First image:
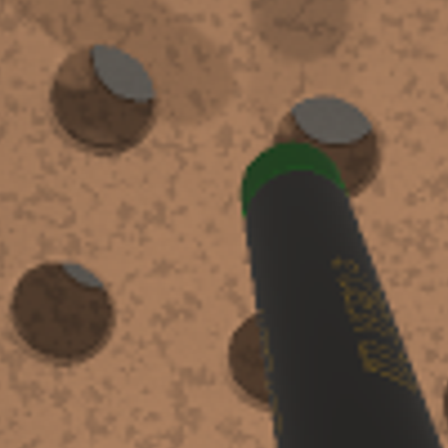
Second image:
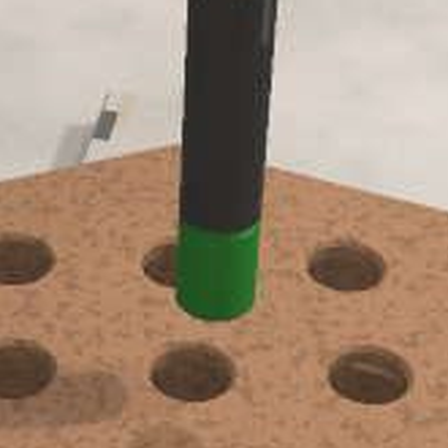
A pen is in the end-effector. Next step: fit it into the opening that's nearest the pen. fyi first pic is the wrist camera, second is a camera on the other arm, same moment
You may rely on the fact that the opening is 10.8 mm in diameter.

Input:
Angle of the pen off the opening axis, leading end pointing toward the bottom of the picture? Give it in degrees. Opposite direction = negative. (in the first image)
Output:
0

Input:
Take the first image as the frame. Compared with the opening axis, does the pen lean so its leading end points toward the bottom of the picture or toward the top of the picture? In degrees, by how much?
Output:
0°

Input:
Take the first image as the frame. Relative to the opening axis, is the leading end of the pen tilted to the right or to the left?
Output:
Left

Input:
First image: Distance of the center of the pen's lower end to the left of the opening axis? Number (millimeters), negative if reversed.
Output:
+3

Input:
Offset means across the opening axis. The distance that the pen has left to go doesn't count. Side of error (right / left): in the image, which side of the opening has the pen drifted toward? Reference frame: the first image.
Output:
Left

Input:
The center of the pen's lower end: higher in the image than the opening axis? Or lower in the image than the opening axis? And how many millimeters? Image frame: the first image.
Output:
Lower, 1 mm

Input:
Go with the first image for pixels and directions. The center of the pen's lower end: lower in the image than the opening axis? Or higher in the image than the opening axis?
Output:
Lower
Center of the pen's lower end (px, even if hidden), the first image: (291, 189)
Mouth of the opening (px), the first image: (324, 148)
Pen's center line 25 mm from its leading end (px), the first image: (309, 259)
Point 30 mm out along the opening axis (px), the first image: (306, 223)
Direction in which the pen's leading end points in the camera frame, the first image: [-0.13, -0.22, 0.97]
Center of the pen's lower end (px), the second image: (214, 305)
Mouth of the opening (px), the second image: (190, 371)
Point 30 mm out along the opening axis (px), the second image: (211, 178)
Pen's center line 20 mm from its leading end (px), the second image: (223, 158)
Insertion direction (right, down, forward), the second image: [-0.05, 0.69, 0.72]
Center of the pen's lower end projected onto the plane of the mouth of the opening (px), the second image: (205, 382)
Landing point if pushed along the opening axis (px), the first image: (299, 160)

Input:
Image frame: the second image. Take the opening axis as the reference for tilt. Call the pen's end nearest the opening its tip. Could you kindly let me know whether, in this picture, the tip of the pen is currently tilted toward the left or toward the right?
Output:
The tip is tilted toward the right.

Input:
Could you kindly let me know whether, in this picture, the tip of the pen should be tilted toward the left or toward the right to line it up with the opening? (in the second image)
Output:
The tip should be tilted toward the left.
